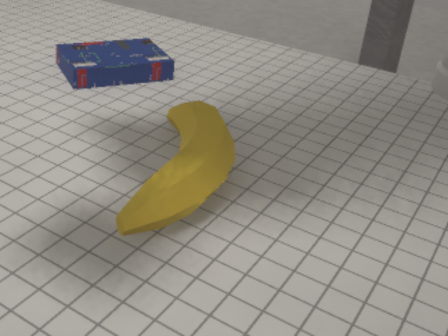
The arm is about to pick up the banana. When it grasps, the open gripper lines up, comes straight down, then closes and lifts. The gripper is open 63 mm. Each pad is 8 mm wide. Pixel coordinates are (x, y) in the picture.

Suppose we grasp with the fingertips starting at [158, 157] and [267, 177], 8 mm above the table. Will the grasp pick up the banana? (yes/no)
yes
